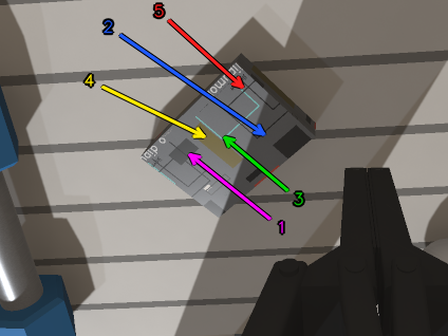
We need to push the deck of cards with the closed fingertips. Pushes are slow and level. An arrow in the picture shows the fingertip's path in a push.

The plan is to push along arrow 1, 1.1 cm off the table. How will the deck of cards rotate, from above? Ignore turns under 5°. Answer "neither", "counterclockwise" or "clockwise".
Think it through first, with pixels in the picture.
The push goes from [269, 218] to [190, 155].
In the picture, it goes mostly left.
The center of mass is at [229, 140].
The push's line passes below the center of mass.
Pushing left, below the center of mass, turns it clockwise.
Answer: clockwise
